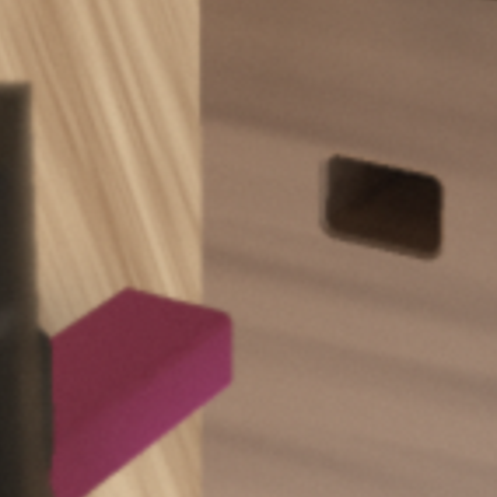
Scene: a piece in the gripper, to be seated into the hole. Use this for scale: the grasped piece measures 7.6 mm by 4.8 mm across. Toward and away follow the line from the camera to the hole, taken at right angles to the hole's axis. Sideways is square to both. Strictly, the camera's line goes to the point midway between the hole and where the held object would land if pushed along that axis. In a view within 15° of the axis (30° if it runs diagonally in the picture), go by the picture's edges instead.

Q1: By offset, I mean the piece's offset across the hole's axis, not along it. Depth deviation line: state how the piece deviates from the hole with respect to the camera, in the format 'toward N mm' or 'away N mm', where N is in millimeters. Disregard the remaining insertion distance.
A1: away 6.2 mm
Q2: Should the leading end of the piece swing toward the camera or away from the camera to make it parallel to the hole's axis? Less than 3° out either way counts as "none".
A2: none
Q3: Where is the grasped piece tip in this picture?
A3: (177, 335)
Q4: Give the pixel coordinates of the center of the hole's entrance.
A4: (380, 205)
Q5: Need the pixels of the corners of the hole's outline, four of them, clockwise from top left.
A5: (324, 154), (440, 179), (437, 257), (322, 231)
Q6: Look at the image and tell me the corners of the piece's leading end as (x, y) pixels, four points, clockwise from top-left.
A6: (121, 284), (234, 312), (233, 388), (122, 358)
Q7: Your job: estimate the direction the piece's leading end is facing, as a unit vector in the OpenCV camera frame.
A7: [0.50, -0.33, 0.80]
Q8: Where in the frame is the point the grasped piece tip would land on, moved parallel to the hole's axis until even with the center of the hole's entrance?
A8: (306, 242)
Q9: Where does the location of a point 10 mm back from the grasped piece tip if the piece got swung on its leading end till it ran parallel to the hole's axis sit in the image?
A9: (82, 404)
